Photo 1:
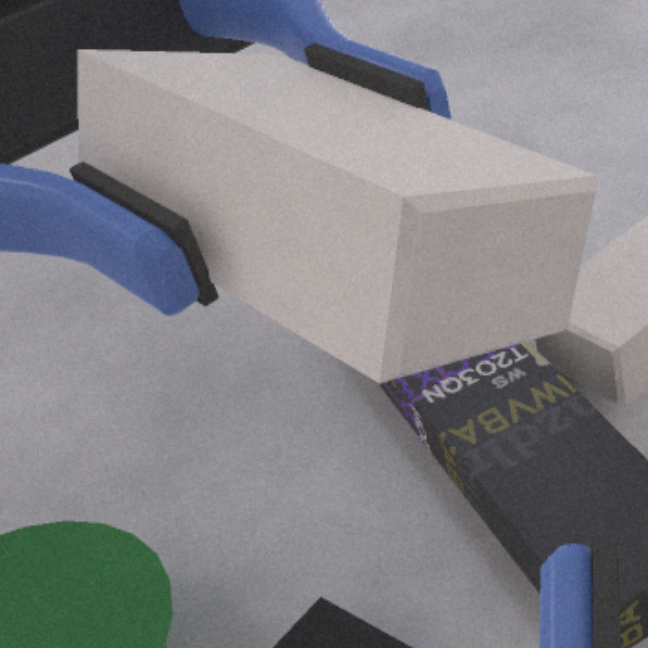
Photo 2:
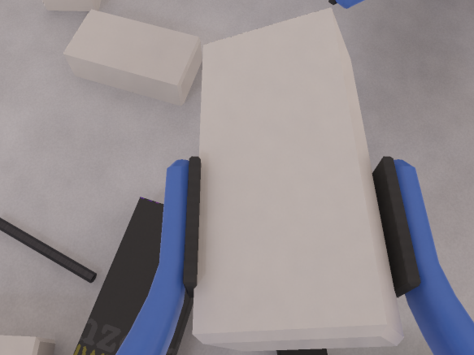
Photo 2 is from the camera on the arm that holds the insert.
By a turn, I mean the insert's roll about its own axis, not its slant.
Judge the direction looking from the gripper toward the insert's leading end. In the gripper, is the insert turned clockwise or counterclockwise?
Counterclockwise

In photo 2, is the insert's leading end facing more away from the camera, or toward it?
Away
